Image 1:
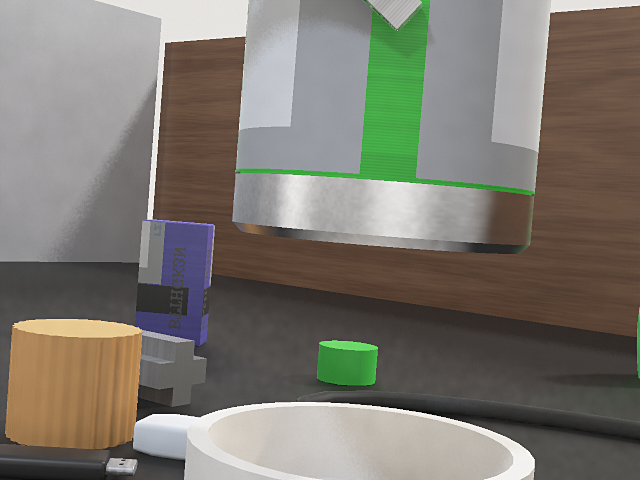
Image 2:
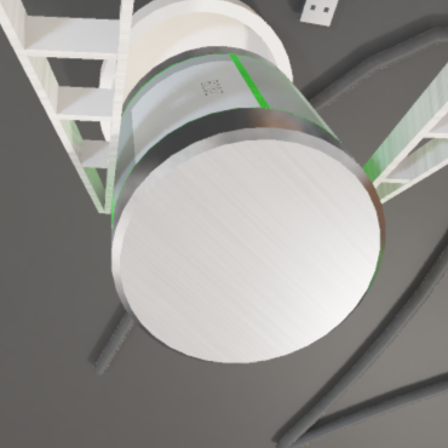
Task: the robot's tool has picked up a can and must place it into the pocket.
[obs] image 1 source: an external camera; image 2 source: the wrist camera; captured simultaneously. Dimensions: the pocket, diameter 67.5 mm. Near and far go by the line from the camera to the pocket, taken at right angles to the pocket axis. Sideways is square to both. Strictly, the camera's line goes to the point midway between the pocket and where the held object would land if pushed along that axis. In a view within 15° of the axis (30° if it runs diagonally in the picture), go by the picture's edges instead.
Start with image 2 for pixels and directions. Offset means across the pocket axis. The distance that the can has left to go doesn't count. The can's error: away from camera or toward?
Away from the camera.
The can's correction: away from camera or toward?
Toward the camera.
